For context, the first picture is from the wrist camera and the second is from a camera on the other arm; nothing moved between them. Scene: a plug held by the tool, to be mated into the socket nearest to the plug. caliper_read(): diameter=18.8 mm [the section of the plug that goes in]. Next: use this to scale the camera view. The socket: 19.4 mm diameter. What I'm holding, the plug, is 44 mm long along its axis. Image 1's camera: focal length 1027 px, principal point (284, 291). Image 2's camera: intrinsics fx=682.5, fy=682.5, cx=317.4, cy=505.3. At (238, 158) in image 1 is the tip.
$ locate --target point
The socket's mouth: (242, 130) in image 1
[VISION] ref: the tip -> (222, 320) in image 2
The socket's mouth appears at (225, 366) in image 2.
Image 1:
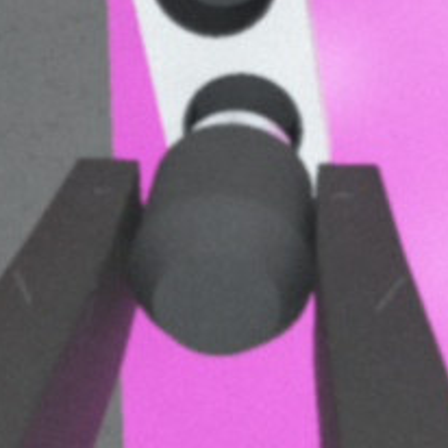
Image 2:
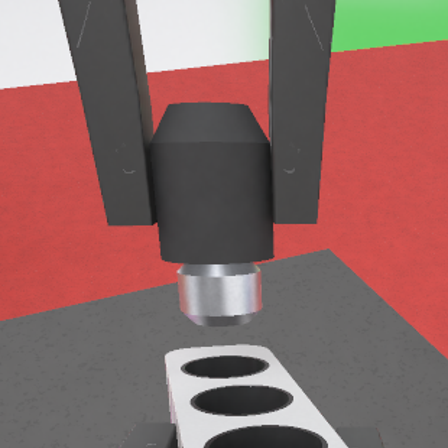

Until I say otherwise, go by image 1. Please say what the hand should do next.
It's lined up and straight, so slide it straight in.
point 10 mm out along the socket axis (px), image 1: (239, 155)
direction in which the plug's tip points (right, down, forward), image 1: [0.03, -0.55, 0.84]
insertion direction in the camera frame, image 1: [0.03, -0.55, 0.84]
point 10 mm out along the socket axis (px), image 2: (222, 324)
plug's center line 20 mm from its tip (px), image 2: (216, 228)
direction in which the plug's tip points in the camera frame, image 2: [0.00, 0.90, 0.44]
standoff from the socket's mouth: 10.9 mm
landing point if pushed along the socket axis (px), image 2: (225, 366)
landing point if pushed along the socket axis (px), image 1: (242, 130)
